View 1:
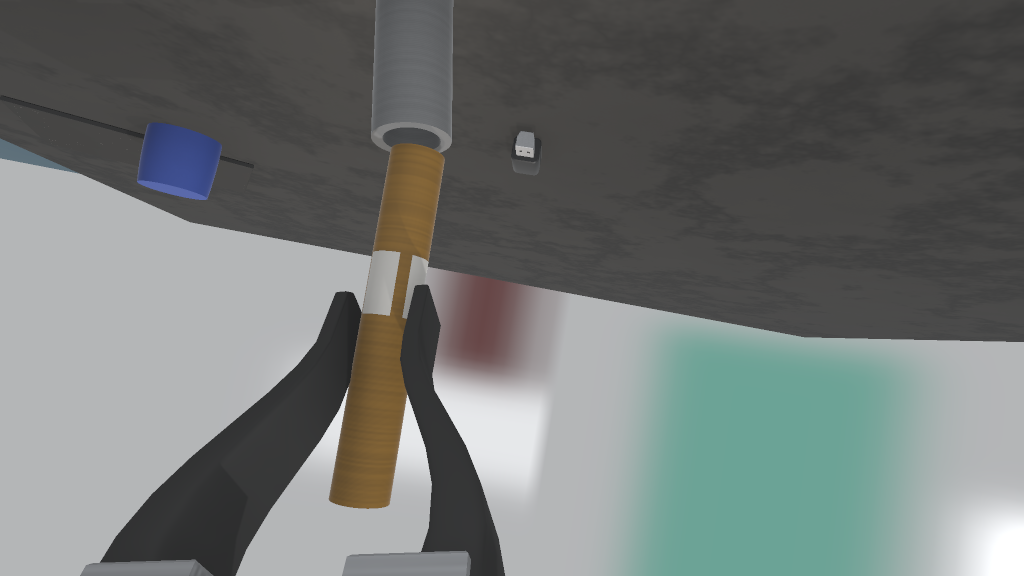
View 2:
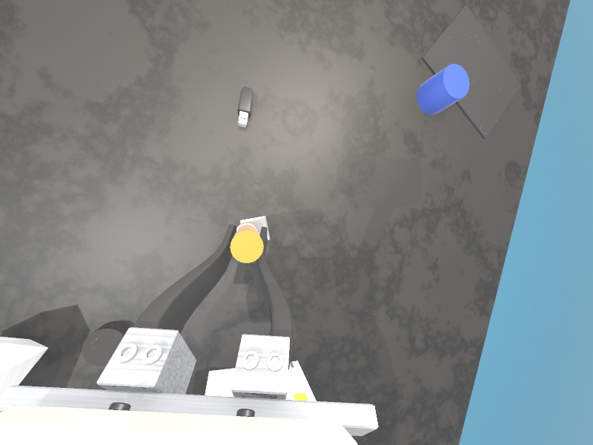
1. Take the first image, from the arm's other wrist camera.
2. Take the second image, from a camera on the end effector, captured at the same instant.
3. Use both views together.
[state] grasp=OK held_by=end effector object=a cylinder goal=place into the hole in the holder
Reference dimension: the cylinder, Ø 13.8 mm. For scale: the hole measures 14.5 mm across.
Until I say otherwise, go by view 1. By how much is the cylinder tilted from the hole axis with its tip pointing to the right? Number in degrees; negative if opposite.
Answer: 8
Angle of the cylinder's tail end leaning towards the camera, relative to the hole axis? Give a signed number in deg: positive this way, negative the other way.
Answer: -1
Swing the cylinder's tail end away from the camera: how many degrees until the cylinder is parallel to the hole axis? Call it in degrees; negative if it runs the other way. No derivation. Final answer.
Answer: -1
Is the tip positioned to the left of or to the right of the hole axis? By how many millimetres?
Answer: 2 mm right
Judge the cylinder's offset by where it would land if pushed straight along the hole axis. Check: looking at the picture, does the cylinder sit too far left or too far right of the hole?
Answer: Too far right
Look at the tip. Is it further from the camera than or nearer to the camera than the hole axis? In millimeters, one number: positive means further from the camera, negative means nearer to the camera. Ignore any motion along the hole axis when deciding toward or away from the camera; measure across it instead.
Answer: 3
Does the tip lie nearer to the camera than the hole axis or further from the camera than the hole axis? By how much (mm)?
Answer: 3 mm further
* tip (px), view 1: [417, 155]
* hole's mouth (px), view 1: [411, 140]
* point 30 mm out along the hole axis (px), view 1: [409, 256]
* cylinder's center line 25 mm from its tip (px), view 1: [402, 249]
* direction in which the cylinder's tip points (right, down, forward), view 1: [0.13, -0.98, 0.17]
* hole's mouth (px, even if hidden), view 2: [248, 233]
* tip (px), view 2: [247, 230]
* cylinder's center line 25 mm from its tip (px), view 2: [247, 233]
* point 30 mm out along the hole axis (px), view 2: [242, 237]
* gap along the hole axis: 3 mm
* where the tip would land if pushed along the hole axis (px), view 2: [247, 229]
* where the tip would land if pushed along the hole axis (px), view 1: [418, 145]
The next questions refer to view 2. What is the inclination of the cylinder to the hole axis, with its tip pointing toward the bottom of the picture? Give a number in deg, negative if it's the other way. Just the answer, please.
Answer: -1
